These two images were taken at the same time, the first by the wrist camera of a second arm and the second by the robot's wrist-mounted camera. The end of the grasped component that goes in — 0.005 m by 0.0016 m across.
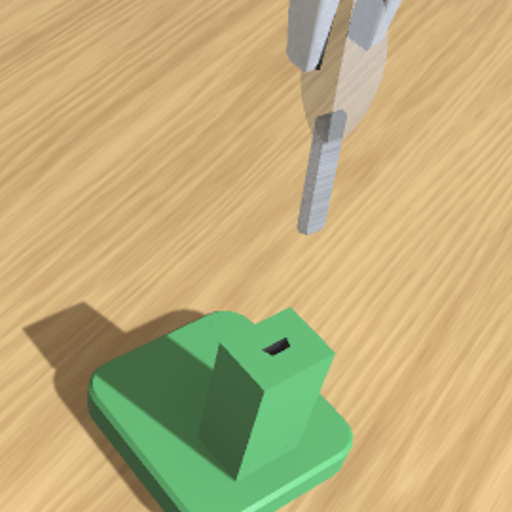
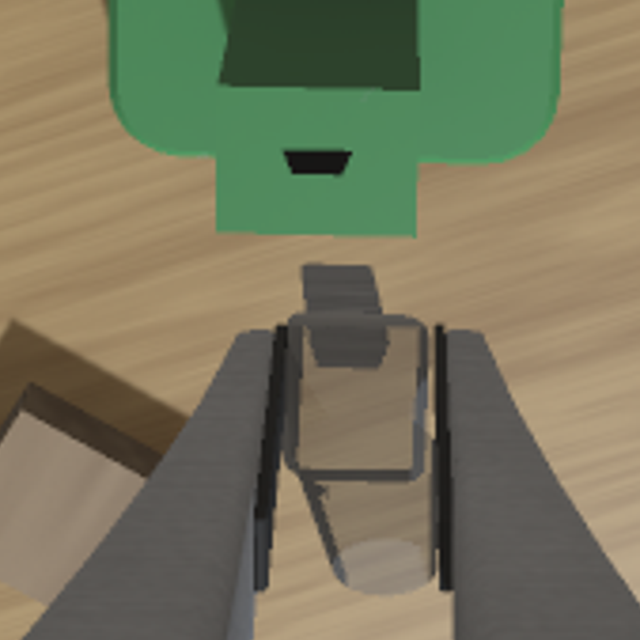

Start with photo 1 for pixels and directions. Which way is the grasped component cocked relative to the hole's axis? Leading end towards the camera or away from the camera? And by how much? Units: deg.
10° towards
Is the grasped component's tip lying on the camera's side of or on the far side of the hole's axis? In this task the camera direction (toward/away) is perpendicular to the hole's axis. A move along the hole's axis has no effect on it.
Far side
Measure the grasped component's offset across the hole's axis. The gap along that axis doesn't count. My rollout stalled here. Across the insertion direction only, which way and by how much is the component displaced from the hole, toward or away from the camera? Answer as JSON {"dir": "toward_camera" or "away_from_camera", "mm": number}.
{"dir": "away_from_camera", "mm": 3.0}
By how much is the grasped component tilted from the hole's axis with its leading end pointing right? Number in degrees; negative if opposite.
6
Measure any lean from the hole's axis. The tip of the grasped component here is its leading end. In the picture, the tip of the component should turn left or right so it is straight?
left
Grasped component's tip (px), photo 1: (311, 230)
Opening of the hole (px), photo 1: (277, 347)
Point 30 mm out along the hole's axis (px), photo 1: (321, 211)
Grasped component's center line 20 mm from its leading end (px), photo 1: (336, 99)
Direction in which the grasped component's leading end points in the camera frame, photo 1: [-0.04, 0.70, 0.71]
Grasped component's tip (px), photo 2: (335, 273)
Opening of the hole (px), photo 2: (317, 162)
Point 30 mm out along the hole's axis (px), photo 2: (300, 347)
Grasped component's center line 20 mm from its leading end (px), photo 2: (350, 366)
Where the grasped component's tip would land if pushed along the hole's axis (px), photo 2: (343, 136)
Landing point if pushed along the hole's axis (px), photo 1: (278, 334)
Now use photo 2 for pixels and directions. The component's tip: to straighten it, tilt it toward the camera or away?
Toward, by 11°.
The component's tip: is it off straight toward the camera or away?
Away, by 11°.
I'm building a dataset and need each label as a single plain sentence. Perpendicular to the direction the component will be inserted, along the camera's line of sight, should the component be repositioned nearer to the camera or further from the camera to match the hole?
It should be repositioned further from the camera.
